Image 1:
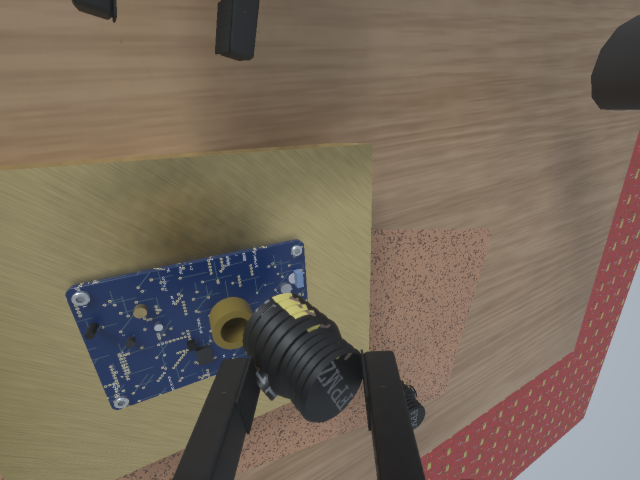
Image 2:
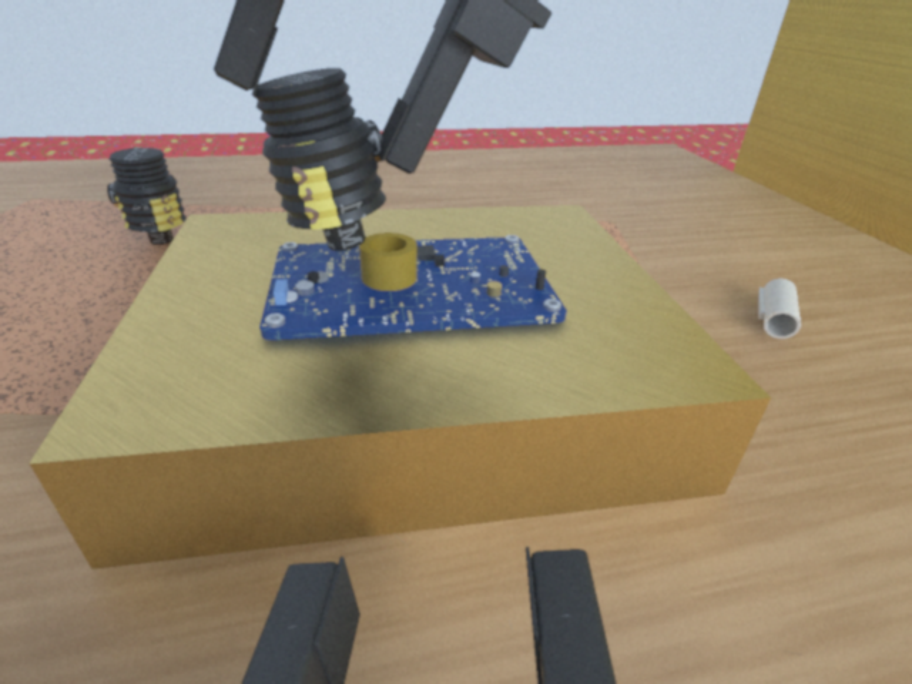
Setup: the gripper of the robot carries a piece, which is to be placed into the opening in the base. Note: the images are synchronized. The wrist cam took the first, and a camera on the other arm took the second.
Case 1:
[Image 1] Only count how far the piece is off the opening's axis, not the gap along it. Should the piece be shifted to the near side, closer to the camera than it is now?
No
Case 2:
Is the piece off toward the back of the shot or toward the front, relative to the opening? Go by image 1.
Toward the front
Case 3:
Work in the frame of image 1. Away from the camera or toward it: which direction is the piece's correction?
Away from the camera.
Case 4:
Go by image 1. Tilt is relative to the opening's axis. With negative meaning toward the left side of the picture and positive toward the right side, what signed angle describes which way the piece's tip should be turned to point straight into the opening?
+11°
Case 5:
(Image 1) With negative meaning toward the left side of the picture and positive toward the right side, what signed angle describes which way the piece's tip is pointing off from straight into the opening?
-11°
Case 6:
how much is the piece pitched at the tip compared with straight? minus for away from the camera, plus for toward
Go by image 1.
+3°
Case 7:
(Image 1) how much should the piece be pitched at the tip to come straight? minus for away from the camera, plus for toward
-3°
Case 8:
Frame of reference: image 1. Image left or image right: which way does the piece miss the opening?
Image right
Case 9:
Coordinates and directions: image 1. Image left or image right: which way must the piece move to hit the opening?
Image left
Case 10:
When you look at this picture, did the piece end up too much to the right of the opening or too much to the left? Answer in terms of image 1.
right
